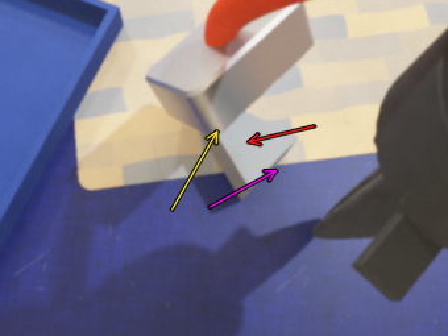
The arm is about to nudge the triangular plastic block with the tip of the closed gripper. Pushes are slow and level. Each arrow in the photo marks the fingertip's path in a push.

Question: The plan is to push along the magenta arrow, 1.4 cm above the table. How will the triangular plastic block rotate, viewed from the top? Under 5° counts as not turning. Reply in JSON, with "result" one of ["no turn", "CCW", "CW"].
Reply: {"result": "CCW"}
